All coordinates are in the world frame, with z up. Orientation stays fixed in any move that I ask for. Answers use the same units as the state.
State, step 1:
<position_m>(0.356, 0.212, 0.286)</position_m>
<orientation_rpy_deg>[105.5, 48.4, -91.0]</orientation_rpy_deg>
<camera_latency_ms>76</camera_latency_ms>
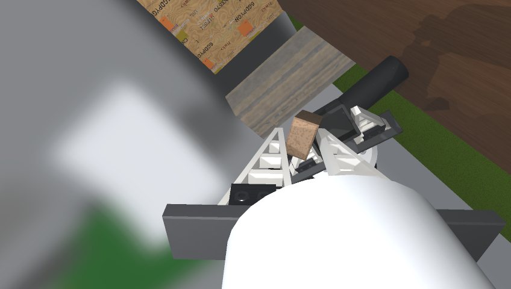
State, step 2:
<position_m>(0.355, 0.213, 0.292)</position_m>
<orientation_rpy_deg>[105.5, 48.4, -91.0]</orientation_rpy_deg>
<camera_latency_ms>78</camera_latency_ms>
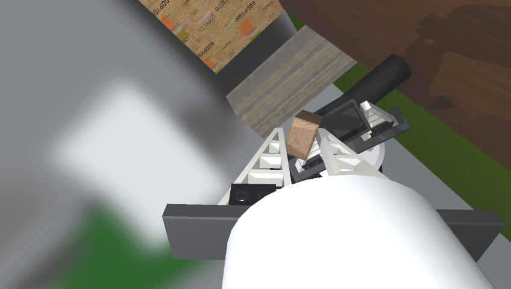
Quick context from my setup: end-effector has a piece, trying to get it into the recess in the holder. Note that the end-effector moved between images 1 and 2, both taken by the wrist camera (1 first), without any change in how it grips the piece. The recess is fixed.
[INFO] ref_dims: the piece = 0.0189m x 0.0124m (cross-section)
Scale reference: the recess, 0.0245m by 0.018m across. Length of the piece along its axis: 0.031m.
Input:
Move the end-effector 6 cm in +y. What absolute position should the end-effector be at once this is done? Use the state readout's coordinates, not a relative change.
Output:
(0.355, 0.273, 0.292)
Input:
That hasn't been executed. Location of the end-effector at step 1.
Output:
(0.356, 0.212, 0.286)
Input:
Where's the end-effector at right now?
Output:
(0.355, 0.213, 0.292)
